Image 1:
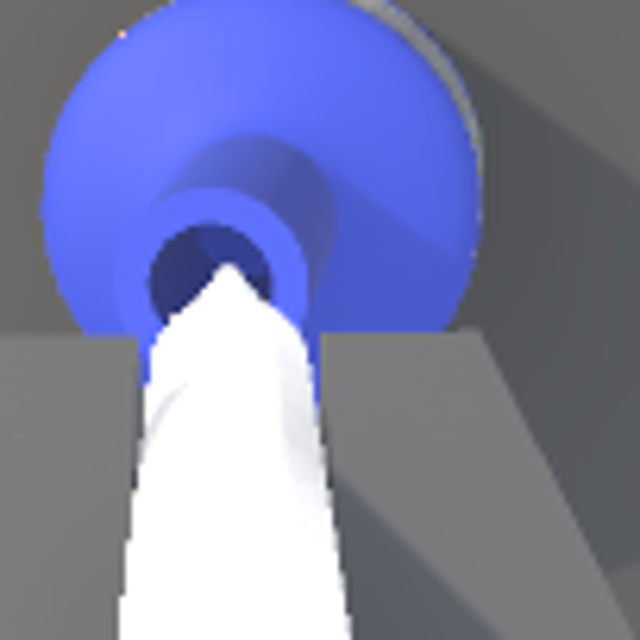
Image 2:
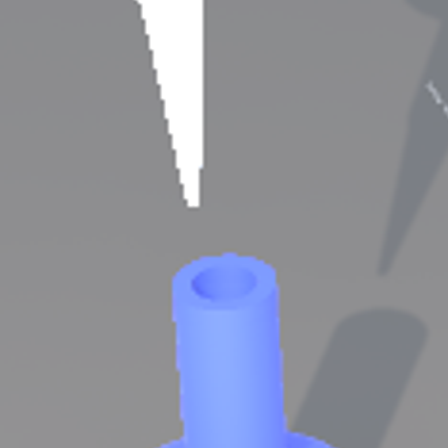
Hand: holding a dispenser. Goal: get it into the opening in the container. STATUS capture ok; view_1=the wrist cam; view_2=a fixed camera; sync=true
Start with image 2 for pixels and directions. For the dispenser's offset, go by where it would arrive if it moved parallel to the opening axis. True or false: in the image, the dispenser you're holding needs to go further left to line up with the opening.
False

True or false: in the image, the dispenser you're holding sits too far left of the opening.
True

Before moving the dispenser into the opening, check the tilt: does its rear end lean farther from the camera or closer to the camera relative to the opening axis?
farther

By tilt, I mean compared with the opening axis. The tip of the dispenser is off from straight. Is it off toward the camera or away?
toward

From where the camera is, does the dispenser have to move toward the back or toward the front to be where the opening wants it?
front
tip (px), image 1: (228, 278)
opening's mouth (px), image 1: (210, 285)
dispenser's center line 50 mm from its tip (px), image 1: (232, 492)
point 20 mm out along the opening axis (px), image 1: (171, 349)
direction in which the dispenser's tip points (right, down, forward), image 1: [0.01, -0.02, 1.00]
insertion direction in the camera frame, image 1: [0.12, -0.02, 0.99]
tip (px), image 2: (193, 204)
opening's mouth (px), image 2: (224, 282)
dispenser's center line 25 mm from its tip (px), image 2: (172, 6)
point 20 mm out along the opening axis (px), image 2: (214, 136)
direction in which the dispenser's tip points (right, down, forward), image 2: [0.07, 0.88, 0.46]
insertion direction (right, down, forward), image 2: [0.02, 0.84, 0.55]
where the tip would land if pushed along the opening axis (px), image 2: (199, 278)
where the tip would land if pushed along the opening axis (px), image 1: (245, 249)

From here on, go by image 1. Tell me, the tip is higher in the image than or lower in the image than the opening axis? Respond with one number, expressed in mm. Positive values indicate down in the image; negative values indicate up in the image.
-2.3

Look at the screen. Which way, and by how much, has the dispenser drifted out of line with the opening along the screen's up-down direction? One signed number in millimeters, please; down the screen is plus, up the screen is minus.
-2.3 mm
